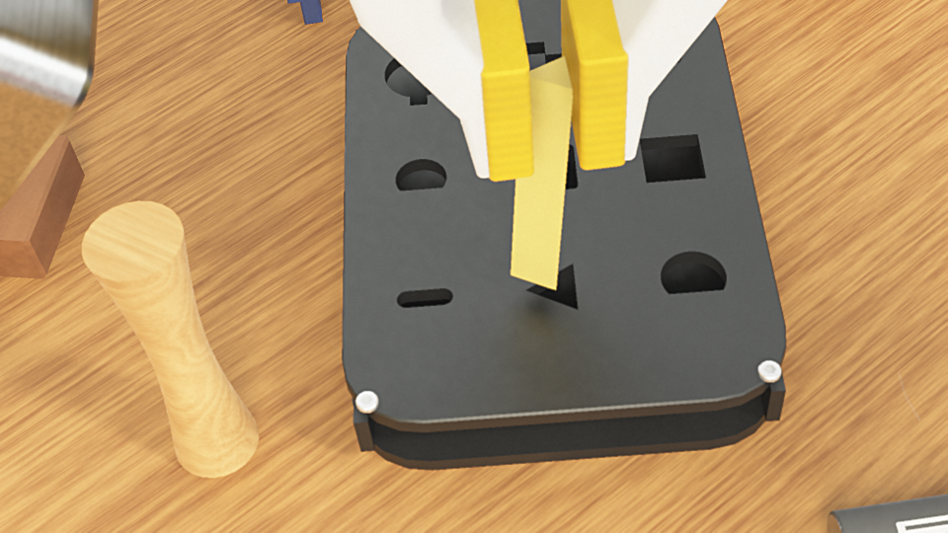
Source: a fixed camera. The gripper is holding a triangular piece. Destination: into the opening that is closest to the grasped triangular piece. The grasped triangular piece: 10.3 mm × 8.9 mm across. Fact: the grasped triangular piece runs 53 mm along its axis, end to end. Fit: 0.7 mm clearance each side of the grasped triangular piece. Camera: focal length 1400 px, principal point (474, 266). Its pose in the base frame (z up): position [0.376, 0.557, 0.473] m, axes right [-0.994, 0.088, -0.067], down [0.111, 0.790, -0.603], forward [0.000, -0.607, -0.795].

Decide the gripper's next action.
Tilt the triangular piece's rear end 5 degrees left and 8 degrees closer to the camera, pivoting on its tip. Twist it 3 degrees clockwise, as seen from its rear end. Shift the triangular piece 4.2 mm right. Then push it straight in.
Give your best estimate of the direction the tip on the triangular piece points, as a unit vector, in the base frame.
[0.10, 0.13, -0.99]
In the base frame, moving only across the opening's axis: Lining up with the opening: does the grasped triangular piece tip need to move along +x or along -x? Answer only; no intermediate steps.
-x
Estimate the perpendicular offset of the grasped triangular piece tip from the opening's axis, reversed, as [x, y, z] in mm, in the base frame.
[-4.2, 0.2, 0.0]
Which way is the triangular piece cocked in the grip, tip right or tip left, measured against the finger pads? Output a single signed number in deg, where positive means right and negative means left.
-6
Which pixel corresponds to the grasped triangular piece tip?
(538, 273)
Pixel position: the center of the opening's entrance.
(558, 287)
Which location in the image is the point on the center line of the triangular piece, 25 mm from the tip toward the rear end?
(545, 185)
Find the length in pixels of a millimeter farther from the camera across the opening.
3.7
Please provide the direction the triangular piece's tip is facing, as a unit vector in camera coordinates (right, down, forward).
[-0.02, 0.71, 0.71]
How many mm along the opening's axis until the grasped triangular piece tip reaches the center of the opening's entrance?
5.7 mm
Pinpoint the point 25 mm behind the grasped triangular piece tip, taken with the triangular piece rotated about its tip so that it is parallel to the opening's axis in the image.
(534, 197)
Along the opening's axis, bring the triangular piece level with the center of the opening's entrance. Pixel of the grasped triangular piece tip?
(539, 289)
